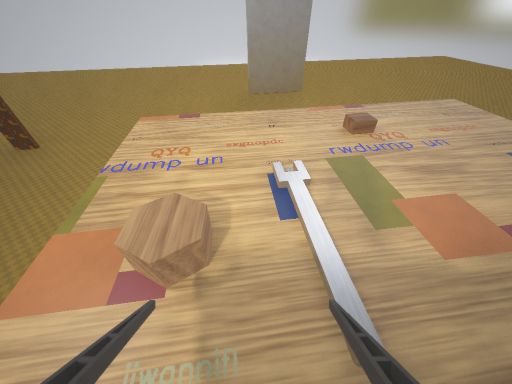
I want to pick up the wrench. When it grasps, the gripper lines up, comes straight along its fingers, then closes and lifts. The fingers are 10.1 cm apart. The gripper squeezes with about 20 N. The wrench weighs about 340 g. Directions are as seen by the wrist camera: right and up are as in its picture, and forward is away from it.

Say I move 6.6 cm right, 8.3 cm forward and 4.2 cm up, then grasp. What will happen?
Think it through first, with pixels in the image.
Open fingertips: (263, 216) and (367, 215)
Their height above the table: 1.0 cm
Way in: clear.
The fingers overlap it by 0.4 cm from their tips.
Width at the pads: 1.7 cm
Once gripped, the pads press on it about 10° from head-on.
Weight: about 340 g
Center of mass: (309, 217)
The pads can hold that.
Answer: It's held firmly, and lifts cleanly.

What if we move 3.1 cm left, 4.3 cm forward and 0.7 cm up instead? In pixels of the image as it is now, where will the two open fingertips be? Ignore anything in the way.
(143, 265) and (270, 265)

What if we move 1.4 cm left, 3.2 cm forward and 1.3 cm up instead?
(157, 263) and (294, 262)

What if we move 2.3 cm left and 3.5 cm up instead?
(116, 244) and (289, 243)

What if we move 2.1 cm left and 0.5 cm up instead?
(119, 296) and (292, 295)
